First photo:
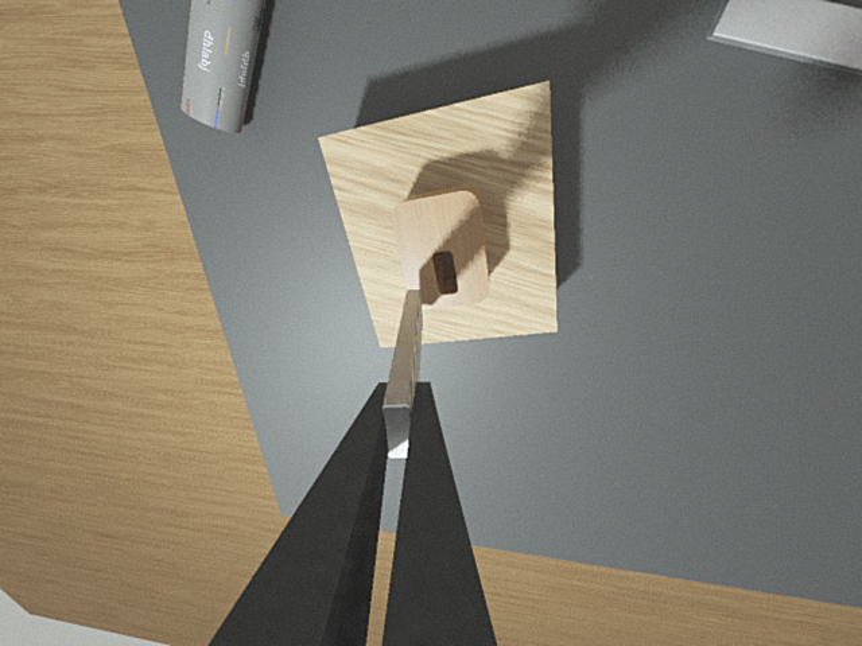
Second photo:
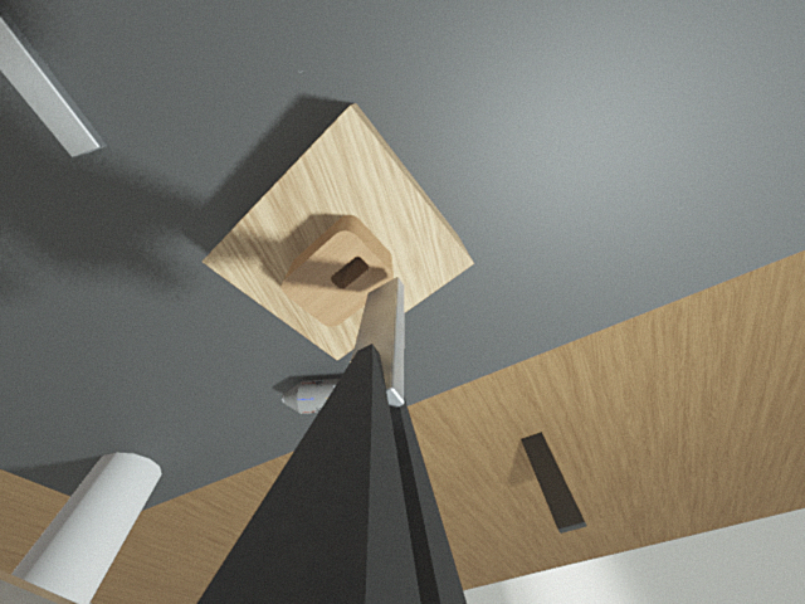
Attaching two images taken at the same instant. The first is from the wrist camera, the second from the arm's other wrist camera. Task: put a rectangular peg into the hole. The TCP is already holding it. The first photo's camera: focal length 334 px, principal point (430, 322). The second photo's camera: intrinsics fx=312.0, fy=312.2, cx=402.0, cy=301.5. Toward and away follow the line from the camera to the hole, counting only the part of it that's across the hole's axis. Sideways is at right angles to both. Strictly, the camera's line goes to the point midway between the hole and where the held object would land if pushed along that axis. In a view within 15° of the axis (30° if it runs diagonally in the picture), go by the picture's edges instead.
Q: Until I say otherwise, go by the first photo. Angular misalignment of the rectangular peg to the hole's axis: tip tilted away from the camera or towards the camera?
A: Away

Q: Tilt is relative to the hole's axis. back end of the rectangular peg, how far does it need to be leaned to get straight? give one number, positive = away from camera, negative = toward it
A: +3.2°

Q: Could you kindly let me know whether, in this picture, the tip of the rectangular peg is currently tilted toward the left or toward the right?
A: The tip is tilted toward the left.

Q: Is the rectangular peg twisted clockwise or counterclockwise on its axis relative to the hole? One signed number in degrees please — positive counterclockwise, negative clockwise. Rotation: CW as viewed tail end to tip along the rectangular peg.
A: -9.0

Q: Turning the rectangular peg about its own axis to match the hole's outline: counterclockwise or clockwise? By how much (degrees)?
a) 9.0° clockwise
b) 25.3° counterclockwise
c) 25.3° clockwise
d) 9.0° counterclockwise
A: d

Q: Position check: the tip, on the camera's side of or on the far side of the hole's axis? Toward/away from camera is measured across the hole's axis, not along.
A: Far side

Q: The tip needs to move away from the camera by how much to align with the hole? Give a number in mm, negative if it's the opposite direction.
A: -19
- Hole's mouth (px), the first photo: (445, 273)
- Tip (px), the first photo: (414, 307)
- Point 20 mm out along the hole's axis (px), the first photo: (440, 288)
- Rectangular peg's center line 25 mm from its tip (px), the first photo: (411, 331)
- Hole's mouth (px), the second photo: (349, 273)
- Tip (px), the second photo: (386, 290)
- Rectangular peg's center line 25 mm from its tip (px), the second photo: (383, 312)
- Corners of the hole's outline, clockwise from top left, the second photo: (328, 279), (357, 254), (370, 267), (341, 290)
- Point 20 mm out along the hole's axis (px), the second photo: (346, 292)
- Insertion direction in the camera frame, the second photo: [-0.06, -0.55, 0.83]
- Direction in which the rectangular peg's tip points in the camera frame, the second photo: [0.01, -0.46, 0.89]
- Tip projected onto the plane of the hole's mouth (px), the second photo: (385, 280)
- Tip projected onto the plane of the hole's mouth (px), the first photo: (418, 299)

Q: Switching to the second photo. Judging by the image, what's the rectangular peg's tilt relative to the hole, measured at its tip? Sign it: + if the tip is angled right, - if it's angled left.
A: 4.9°

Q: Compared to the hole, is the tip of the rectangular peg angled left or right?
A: Right.
